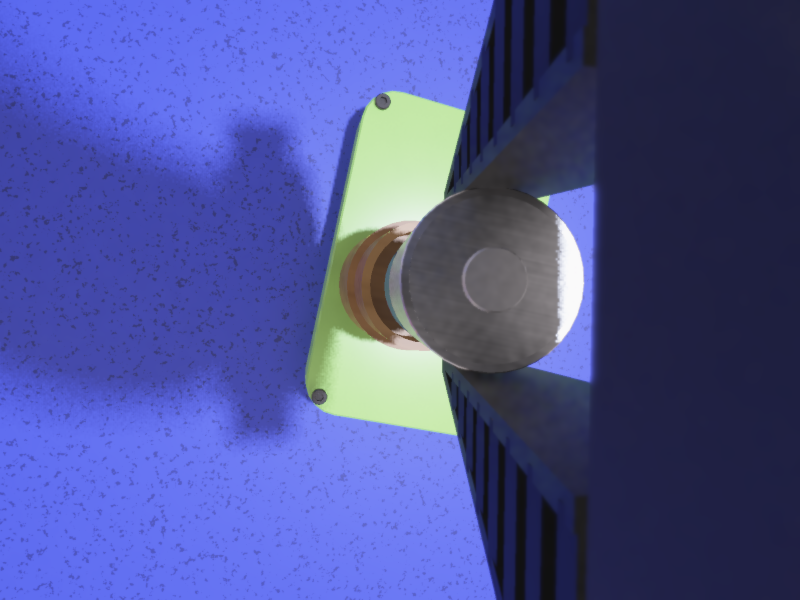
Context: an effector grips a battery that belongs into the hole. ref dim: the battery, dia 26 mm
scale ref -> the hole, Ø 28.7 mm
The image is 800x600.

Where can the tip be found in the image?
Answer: (440, 286)
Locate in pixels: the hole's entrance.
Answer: (426, 286)
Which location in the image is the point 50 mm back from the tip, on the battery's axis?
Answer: (493, 279)
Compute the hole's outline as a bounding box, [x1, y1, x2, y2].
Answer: [370, 229, 479, 342]
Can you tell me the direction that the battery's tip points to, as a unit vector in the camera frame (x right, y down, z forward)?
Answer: [-0.07, -0.01, 1.00]
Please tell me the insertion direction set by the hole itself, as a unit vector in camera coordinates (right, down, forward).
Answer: [-0.19, -0.03, 0.98]
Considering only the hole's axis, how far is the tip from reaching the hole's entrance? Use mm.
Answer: Unclear when looking along the axis: roughly 0 to 13 mm. A side view would settle it.
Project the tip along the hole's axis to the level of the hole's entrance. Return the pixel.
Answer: (428, 286)
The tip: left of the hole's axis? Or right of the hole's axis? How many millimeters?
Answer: right, 1 mm
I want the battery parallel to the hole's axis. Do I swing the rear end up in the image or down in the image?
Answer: down
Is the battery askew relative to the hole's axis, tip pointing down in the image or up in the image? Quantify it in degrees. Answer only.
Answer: down, 2 degrees
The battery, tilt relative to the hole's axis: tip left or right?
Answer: right
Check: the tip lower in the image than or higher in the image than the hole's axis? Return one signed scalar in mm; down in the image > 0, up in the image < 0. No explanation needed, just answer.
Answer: 0
